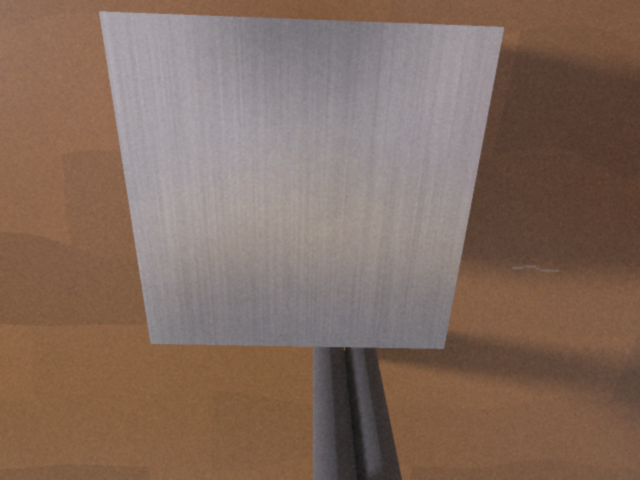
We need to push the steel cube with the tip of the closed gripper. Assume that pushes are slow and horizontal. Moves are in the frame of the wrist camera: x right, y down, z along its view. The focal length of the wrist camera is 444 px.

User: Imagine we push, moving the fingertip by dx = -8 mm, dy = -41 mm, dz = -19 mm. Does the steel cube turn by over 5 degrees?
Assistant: No

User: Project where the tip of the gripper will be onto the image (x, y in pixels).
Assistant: (312, 185)

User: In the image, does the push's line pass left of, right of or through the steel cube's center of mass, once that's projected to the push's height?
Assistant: Through it
